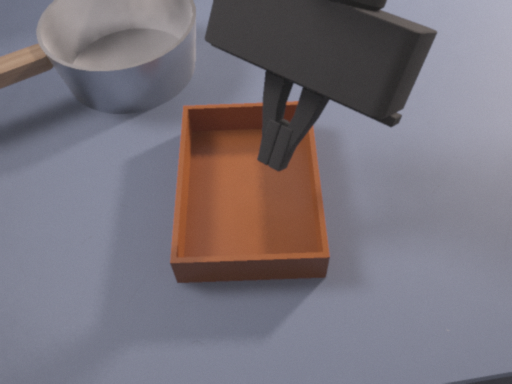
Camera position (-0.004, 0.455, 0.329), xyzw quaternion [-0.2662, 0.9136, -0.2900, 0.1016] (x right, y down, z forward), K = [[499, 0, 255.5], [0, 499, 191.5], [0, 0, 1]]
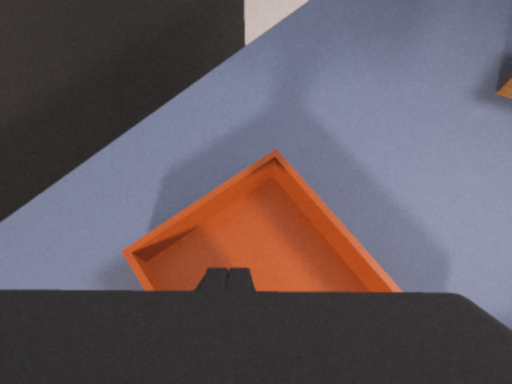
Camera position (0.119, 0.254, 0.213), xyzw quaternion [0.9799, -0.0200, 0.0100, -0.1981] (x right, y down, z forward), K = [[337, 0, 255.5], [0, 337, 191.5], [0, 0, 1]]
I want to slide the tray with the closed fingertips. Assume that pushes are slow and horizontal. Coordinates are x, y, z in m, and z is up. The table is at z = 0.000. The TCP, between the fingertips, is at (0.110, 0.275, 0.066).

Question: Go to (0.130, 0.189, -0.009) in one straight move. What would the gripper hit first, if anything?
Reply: The tray

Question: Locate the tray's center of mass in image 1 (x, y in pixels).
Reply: (249, 189)
